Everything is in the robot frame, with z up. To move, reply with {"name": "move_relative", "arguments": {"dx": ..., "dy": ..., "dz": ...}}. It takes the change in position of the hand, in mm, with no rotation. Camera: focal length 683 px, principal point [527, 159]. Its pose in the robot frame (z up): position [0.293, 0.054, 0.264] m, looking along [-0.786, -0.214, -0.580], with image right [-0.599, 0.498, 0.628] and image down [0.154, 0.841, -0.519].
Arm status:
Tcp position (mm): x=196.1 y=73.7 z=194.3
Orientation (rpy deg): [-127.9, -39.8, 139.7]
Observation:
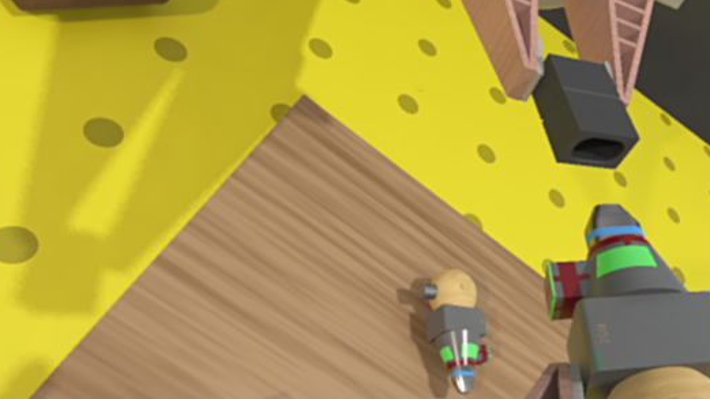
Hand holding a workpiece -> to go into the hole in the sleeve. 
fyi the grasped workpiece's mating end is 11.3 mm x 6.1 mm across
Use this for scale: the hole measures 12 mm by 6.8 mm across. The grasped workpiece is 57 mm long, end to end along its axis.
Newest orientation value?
[-127.9, -39.8, 139.7]
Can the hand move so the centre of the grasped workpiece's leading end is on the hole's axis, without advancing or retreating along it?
{"name": "move_relative", "arguments": {"dx": -1.4, "dy": 0.4, "dz": 2.5}}
